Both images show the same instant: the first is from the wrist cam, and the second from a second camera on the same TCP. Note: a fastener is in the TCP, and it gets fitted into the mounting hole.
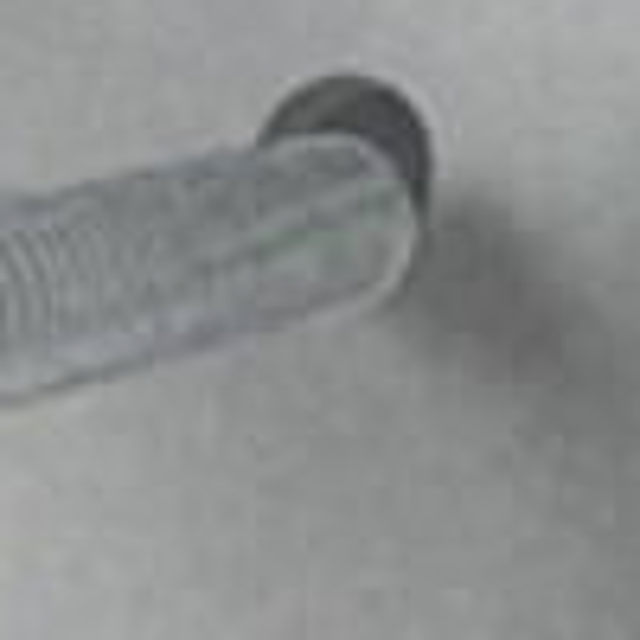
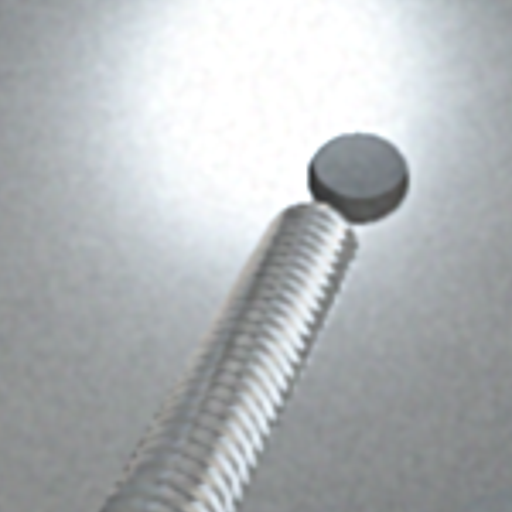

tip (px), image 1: (331, 224)
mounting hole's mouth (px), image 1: (339, 172)
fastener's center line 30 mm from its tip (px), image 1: (87, 279)
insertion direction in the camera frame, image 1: [0.54, -0.03, 0.84]
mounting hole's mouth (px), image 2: (357, 178)
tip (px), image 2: (313, 241)
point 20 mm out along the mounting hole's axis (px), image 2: (345, 277)
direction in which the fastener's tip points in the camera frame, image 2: [0.20, -0.28, 0.94]
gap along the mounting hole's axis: 8.3 mm
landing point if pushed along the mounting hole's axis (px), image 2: (319, 201)
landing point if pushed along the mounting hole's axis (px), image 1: (388, 239)
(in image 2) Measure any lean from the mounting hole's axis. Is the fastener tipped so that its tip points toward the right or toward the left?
Its tip points toward the right.
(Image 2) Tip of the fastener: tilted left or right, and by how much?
Right by 11°
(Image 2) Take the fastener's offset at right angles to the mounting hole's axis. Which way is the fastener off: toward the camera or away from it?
Away from the camera, 3.4 mm.
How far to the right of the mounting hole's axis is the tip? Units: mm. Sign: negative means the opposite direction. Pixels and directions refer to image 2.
-3.7
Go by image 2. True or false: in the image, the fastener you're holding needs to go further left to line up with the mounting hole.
False
